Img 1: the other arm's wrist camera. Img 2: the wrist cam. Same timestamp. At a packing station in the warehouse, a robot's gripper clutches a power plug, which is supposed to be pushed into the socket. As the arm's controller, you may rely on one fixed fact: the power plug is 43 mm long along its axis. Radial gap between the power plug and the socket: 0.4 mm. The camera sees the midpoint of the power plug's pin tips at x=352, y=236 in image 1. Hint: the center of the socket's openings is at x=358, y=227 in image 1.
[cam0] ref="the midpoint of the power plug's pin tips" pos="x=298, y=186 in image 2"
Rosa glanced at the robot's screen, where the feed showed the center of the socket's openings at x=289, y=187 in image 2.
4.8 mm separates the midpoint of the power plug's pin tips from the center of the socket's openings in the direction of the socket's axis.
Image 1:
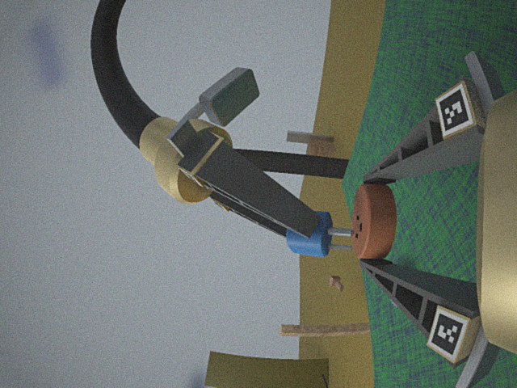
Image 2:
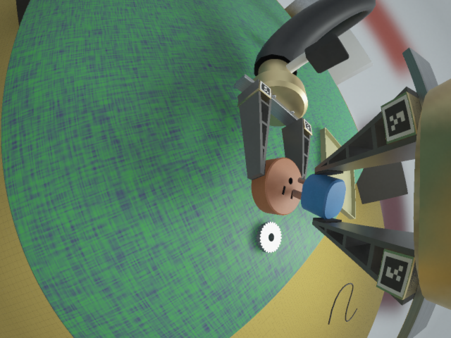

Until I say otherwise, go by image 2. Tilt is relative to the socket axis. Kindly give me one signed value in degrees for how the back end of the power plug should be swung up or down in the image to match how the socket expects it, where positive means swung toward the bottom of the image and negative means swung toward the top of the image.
-15.4°
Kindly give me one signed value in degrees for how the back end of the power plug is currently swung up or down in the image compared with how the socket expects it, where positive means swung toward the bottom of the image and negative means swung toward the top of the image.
+15.4°
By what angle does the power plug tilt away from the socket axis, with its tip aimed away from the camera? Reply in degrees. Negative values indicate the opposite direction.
7.1
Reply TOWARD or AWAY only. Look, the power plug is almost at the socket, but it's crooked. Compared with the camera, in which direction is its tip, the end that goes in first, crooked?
AWAY
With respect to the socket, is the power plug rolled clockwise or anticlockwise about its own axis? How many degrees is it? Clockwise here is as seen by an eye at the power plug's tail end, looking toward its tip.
anticlockwise, 27.2°
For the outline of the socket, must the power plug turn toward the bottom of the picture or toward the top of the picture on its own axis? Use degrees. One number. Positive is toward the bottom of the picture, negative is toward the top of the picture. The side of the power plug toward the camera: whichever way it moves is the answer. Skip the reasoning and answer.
-27.2
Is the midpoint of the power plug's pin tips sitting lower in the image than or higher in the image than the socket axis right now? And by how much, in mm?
higher, 1 mm
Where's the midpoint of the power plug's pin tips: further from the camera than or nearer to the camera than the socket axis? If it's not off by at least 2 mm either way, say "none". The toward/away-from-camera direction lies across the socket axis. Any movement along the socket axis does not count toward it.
further
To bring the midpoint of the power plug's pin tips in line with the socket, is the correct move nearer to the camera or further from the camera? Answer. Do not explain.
nearer
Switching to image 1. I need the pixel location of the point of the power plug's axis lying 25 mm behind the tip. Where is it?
x=317, y=233
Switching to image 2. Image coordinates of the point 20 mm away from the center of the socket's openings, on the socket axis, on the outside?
x=307, y=186
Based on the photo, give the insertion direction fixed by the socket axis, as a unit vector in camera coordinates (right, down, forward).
[-0.53, 0.07, 0.85]
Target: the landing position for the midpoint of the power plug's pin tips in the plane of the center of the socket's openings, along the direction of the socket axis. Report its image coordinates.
x=294, y=186
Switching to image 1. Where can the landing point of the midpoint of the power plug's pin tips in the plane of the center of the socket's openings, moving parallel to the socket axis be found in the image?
x=359, y=236
